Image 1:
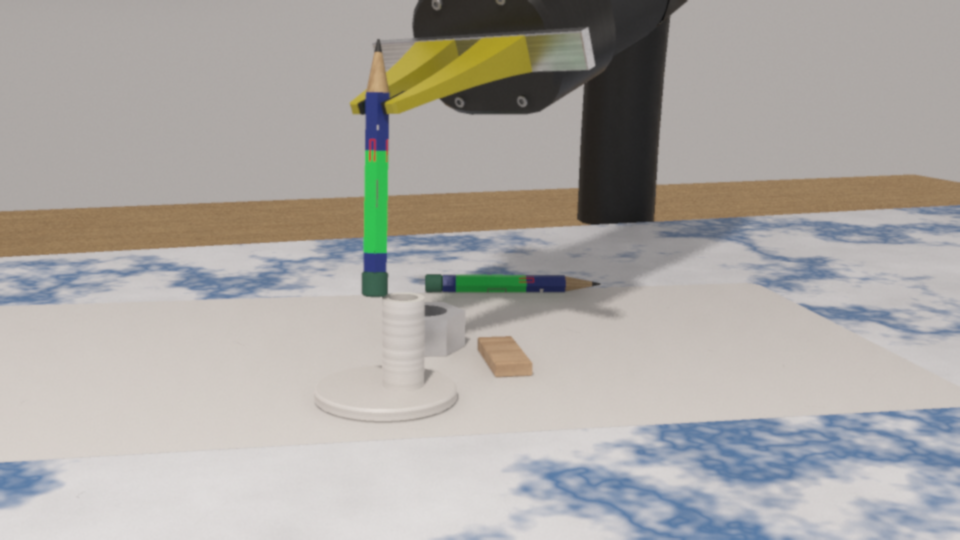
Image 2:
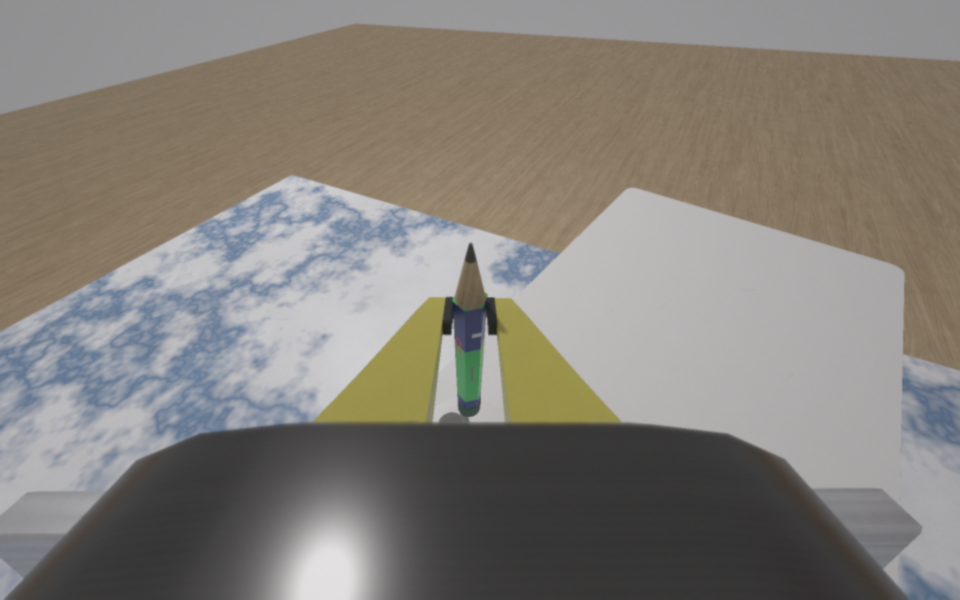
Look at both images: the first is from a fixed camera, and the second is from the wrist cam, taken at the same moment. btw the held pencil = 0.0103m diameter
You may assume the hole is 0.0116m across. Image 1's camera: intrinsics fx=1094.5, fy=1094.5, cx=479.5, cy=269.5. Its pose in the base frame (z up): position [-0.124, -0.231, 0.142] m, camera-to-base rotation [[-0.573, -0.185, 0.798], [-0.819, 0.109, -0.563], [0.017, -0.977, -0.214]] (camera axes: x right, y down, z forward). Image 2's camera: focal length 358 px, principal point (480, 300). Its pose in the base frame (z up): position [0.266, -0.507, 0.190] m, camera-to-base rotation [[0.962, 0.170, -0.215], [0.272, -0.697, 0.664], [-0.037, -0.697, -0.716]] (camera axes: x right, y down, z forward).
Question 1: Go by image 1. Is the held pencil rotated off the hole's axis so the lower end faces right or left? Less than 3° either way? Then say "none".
none
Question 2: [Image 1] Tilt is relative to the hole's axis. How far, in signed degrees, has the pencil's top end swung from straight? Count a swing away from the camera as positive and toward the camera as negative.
+6.4°
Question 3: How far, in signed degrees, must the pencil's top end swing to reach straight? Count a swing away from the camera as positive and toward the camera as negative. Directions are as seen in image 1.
-6.4°
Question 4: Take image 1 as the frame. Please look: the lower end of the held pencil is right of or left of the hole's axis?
Left
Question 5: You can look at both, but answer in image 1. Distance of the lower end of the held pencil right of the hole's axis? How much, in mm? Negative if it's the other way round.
-11.1
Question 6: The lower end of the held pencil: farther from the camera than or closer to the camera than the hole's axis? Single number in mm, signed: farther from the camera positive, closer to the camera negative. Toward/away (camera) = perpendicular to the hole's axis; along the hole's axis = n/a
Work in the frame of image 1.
-0.2
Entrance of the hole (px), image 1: (403, 297)
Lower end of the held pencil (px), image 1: (374, 296)
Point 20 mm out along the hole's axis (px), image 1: (403, 246)
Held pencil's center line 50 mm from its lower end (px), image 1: (376, 166)
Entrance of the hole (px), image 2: (450, 424)
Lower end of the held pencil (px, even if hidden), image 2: (469, 406)
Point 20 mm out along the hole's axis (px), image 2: (446, 401)
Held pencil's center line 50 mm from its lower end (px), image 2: (469, 348)
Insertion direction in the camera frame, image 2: [0.04, 0.70, 0.72]
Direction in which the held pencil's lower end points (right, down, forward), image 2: [-0.03, 0.63, 0.78]
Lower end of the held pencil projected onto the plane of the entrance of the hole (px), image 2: (469, 407)
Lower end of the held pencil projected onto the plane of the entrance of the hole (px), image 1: (374, 297)
